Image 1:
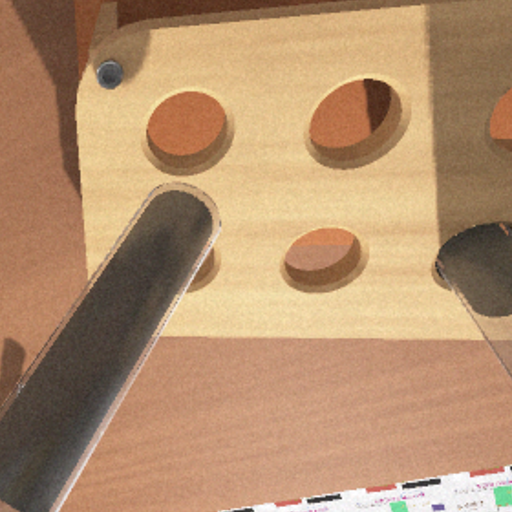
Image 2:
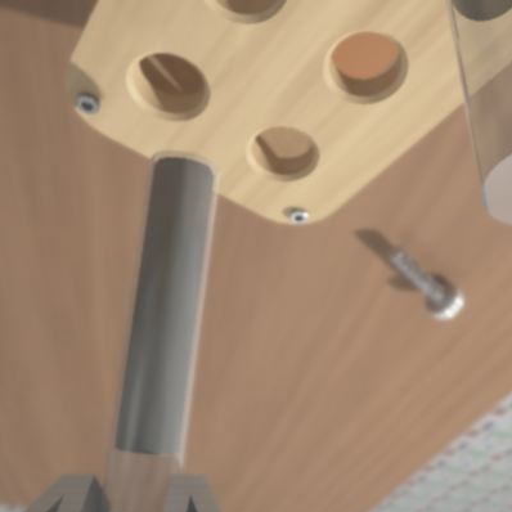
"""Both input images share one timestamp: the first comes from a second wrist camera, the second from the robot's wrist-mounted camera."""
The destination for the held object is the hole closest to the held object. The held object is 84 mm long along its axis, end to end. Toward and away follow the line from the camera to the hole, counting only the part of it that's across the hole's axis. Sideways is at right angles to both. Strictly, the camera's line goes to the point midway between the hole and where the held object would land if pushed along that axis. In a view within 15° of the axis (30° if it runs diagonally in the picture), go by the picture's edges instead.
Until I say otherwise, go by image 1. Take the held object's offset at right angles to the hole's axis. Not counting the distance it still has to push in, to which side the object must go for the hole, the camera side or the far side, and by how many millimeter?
To the camera side, 6 mm.

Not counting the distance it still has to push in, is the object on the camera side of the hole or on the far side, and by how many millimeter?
On the far side, 6 mm.

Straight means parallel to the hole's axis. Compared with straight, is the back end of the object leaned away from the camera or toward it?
Away from the camera

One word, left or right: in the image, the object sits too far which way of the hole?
left

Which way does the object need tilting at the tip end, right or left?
Left
